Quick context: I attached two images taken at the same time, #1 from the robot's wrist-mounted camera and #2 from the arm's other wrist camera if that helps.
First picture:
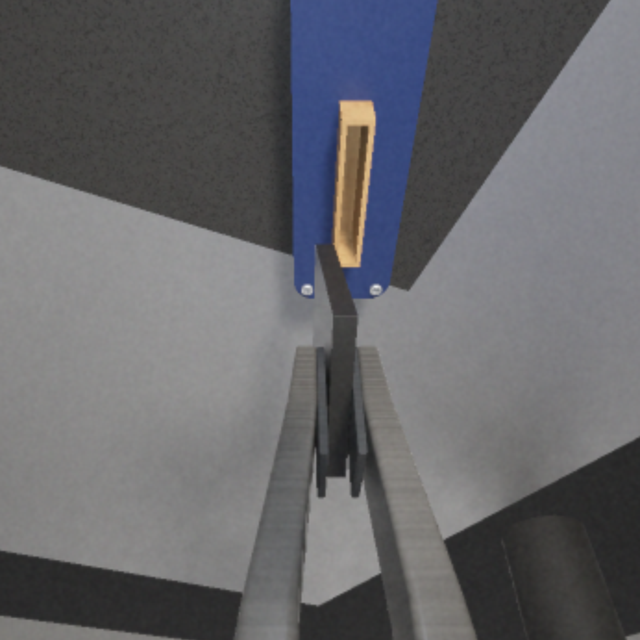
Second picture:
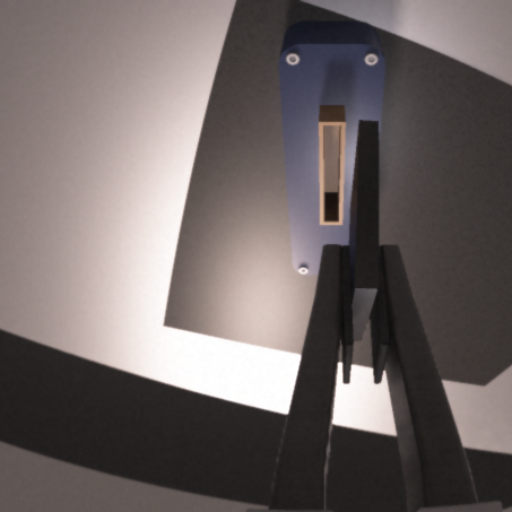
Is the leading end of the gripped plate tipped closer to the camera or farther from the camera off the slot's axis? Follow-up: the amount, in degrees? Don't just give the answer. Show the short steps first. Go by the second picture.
If it were straight, the gripped plate would be seen about 38° from end-on
It's seen about 55° from end-on
Its tail end leans 55 - 38 = 17° farther from the camera, so its leading end points closer to the camera
=> closer, 17 degrees

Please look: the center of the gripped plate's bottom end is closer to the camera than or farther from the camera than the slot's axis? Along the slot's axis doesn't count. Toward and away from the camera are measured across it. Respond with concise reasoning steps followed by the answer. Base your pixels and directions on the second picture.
The second picture: leading end at (362, 168), slot at (331, 177)
The first picture: leading end at (322, 315), slot at (351, 202)
Let g be the gap along the axis, d the offset away from the second picture's camera, and s the offset to the right in the second picture
s ≈ 11.4 mm
In the second picture it looks -2.9 mm out along the axis: 0.62 g + 0.78 d - 0.04 s = -2.9
In the first picture it looks 34.3 mm out along the axis: 0.53 g - 0.84 d - 0.1 s = 34.3
Solving: g = 27.4 mm, d = -24.9 mm
=> closer

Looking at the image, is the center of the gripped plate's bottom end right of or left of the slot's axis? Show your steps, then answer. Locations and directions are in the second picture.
Leading end at (362, 168), slot at (331, 177)
Gap along the axis ≈ 27.3 mm
Pushed straight in, it lands at (358, 124)
Its miss has a component of 29.3 px right
Scale that way ≈ 2.58 px/mm
Offset = 29.3 / 2.58 = 11.4 mm
=> right

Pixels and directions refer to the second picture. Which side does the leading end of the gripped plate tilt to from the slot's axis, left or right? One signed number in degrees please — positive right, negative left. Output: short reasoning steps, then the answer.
Leading end at (362, 168)
50 mm back along its center line: (359, 314)
If it were straight, that would be at (372, 288)
The difference has a component of 13.2 px left
At about 3.69 px/mm, that's 13.2 / 3.69 = 3.6 mm
Its tail end leans asin(3.6 / 50) = 4° that way, so its leading end points right
=> 4
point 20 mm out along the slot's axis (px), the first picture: (356, 237)
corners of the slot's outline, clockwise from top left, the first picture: (347, 125), (369, 125), (355, 263), (337, 263)
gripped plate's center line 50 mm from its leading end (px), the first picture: (339, 402)
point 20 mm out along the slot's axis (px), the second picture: (332, 210)
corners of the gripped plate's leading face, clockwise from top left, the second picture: (358, 119), (378, 120), (365, 206), (350, 206)
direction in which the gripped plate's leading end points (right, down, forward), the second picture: [0.05, -0.92, 0.39]
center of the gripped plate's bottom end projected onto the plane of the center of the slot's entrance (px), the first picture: (320, 264)

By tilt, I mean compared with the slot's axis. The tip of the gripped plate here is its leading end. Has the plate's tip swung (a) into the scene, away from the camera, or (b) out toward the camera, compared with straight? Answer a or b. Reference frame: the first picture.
a

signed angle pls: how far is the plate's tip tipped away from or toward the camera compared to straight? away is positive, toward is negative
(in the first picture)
+17°

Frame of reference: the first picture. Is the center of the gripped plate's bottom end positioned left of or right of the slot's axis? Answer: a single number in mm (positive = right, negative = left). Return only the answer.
-12.6

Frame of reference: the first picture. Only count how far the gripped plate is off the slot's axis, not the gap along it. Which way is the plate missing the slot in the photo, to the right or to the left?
It's missing it to the left.
